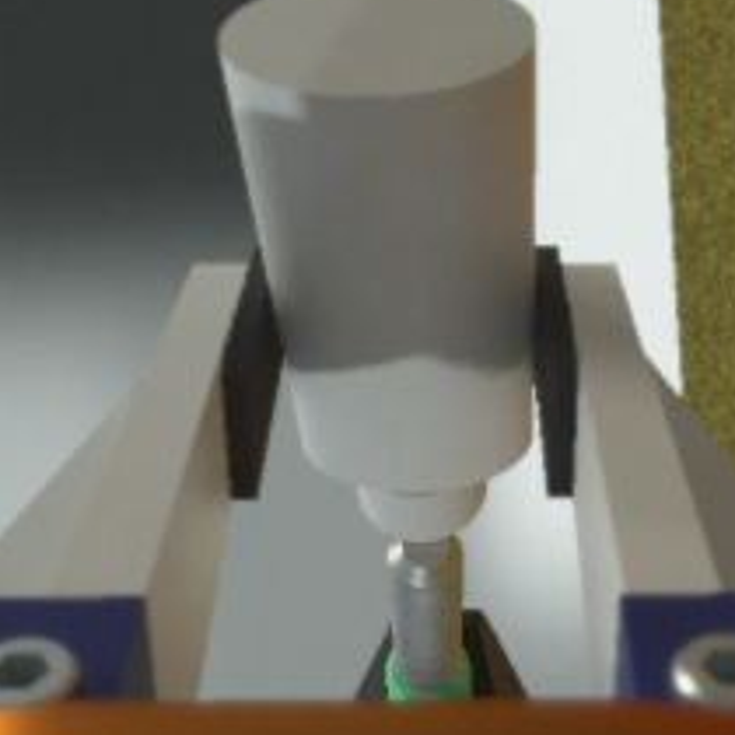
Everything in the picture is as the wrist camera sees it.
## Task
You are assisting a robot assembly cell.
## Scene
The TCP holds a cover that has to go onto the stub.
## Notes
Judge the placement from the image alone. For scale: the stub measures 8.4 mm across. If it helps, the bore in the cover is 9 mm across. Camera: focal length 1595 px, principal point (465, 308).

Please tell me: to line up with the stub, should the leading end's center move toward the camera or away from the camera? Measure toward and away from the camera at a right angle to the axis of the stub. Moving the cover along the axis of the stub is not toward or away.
away
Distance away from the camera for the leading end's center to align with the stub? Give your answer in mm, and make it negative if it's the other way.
5.3
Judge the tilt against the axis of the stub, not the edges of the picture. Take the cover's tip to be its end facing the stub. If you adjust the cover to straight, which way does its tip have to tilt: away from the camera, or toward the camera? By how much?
Toward the camera, 3 degrees
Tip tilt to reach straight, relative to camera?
3° toward the camera.
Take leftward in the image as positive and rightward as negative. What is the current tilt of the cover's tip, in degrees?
-2°
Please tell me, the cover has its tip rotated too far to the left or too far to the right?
Too far to the right.
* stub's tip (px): (425, 547)
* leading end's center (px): (422, 485)
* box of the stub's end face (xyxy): [402, 526, 448, 567]
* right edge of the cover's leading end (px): (487, 482)
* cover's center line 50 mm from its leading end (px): (388, 140)
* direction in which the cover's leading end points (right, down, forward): [0.03, 0.60, 0.80]
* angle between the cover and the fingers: 63°
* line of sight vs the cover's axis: 30°
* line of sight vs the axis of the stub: 31°
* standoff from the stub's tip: 20.5 mm
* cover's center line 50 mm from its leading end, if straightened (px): (413, 116)
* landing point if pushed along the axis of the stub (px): (425, 589)
